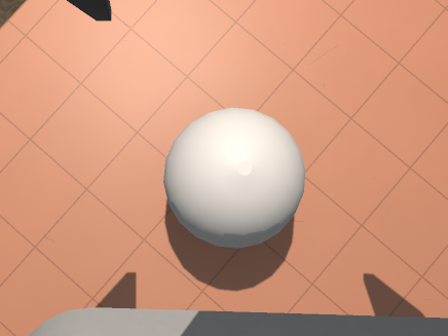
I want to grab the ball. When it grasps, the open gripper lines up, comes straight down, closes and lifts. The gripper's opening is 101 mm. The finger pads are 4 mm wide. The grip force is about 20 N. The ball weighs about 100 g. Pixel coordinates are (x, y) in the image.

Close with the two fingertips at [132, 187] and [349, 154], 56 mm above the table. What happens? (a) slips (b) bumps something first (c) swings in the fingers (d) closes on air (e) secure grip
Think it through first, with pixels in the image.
Way in: clear.
The fingers overlap it by 13 mm from their tips.
They meet a corner or a slope.
That's too steep for friction to hold.
Answer: a
